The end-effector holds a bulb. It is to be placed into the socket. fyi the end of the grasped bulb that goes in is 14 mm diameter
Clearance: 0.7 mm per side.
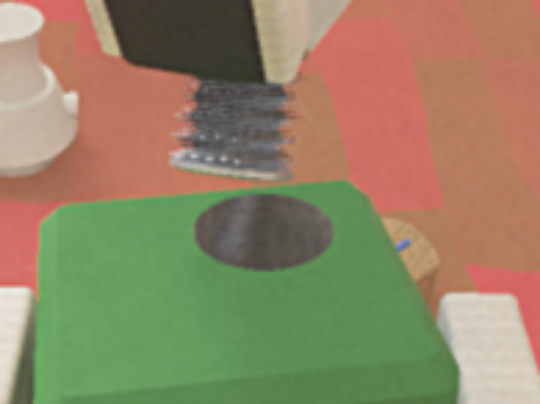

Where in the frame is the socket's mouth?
[263, 229]

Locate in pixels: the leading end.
[231, 173]

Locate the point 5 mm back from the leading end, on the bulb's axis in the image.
[236, 127]

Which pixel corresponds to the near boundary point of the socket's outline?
[264, 270]

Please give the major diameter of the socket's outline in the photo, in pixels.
141 px

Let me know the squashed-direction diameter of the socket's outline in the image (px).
77 px

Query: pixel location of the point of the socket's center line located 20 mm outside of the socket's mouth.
[262, 61]

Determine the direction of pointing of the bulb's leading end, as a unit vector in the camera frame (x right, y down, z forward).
[-0.12, 0.99, -0.02]

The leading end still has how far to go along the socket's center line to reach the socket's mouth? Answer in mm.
6.4 mm

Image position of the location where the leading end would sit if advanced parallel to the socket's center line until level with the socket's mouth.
[231, 223]

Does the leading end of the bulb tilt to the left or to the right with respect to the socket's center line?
left

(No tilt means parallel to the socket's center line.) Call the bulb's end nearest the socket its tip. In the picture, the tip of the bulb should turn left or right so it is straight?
right

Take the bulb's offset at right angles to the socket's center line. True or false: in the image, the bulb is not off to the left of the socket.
False

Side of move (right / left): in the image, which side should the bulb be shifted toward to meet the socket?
Right

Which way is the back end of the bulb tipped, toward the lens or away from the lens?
Away from the lens

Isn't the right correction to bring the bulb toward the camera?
Yes

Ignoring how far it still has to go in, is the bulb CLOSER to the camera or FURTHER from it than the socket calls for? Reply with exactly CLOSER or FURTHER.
FURTHER

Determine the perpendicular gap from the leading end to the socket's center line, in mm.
3.6 mm
